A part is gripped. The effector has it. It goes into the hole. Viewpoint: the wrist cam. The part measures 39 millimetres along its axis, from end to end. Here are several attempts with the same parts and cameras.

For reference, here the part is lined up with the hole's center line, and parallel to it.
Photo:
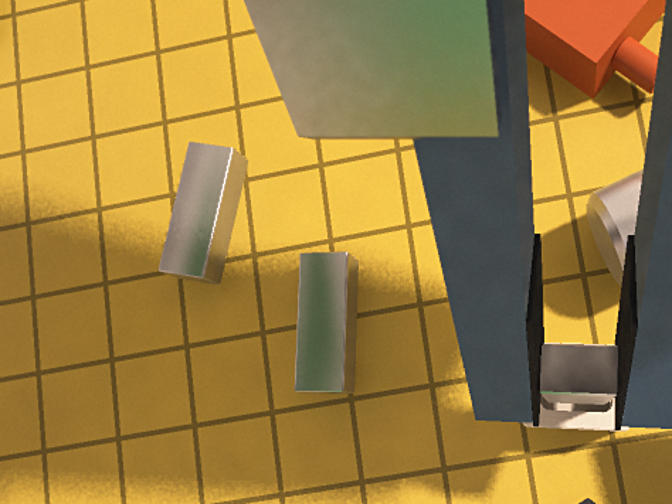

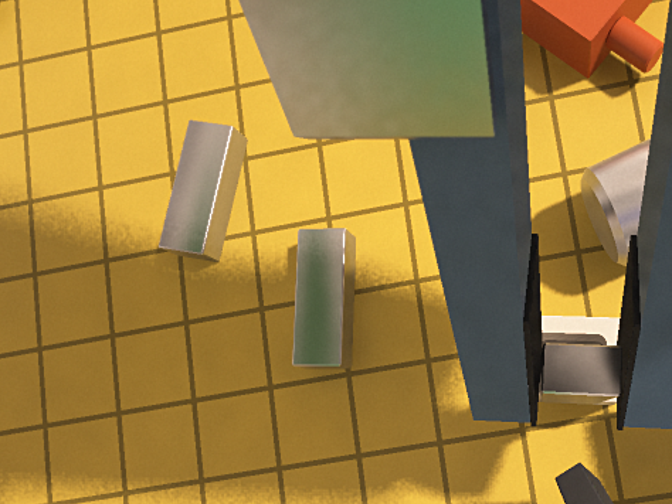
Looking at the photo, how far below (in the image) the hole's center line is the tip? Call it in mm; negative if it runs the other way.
6.9

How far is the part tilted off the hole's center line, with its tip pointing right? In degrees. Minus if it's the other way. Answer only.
-4

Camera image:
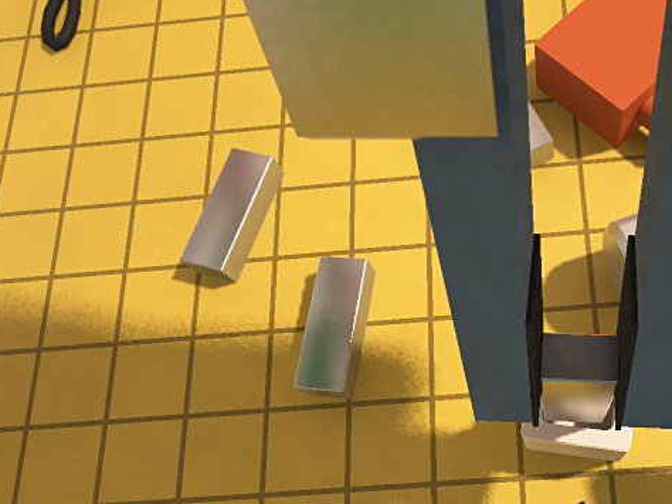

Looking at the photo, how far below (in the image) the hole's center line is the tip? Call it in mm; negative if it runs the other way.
0.7

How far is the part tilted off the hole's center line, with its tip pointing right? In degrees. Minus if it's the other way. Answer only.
0

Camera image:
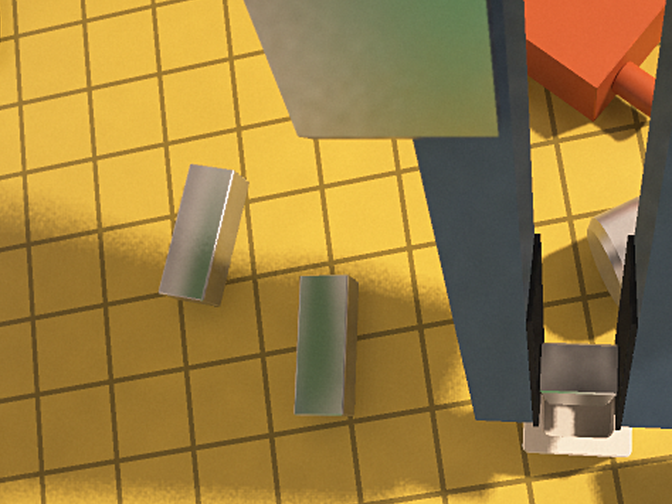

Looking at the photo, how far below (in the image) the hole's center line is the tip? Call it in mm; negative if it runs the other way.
-5.9

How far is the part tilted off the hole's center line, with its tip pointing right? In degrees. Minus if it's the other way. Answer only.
0

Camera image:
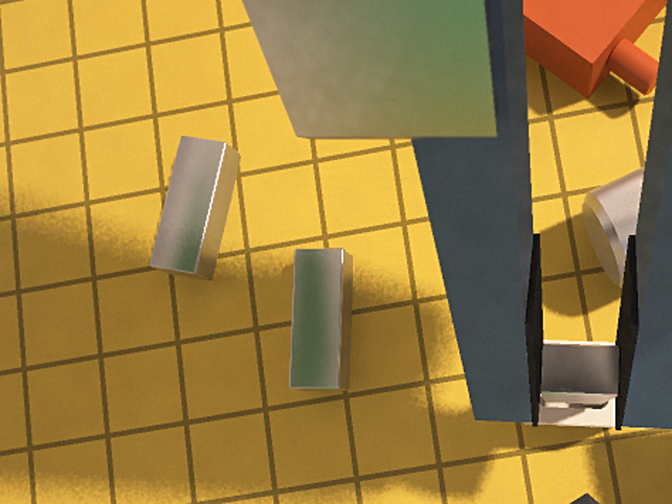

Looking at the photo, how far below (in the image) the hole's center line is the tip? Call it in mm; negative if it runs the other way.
0.7

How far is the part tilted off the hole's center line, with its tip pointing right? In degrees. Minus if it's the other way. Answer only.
0

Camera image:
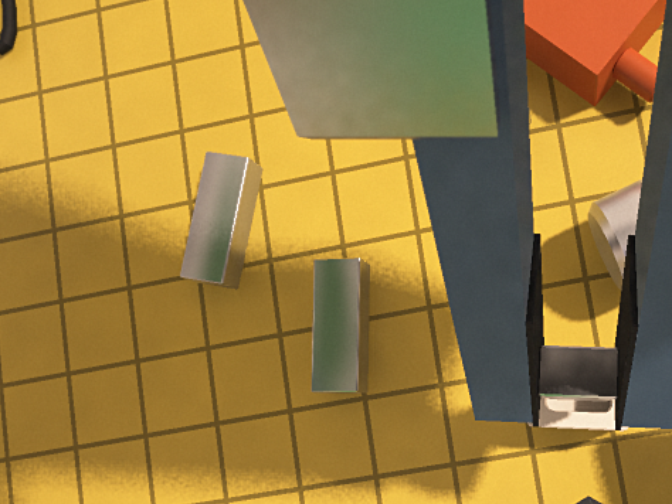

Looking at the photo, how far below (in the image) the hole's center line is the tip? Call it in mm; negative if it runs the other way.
-1.1

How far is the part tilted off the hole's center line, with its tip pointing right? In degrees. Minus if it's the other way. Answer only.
0

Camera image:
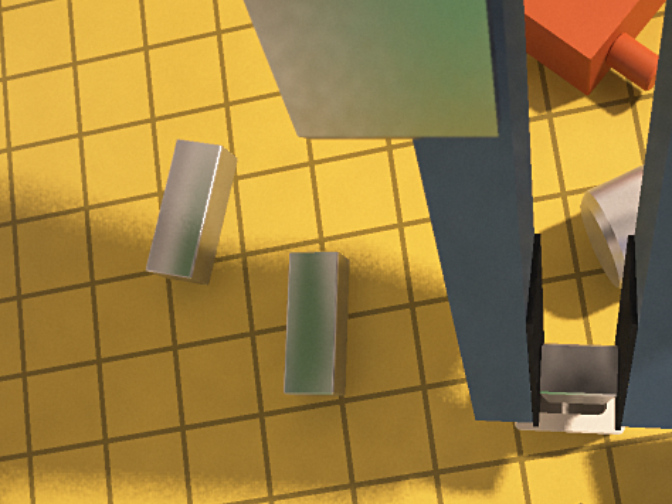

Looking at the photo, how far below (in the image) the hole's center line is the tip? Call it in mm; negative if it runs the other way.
-0.8

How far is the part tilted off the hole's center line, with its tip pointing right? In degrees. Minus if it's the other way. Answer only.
0

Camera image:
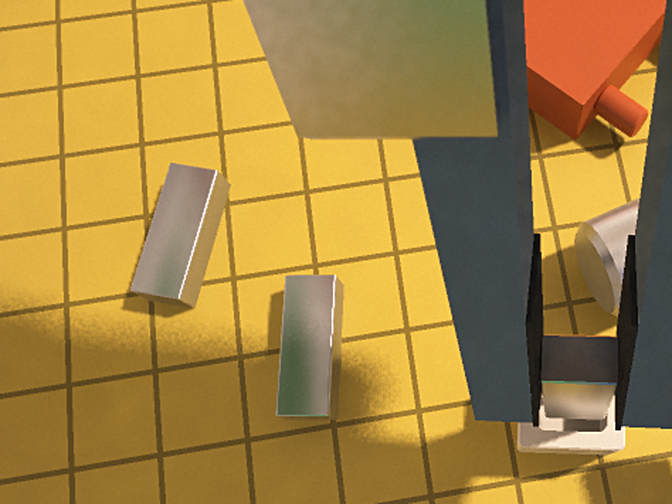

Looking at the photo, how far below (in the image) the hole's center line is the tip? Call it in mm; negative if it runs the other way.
-0.7

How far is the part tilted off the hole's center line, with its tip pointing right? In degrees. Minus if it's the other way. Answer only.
5
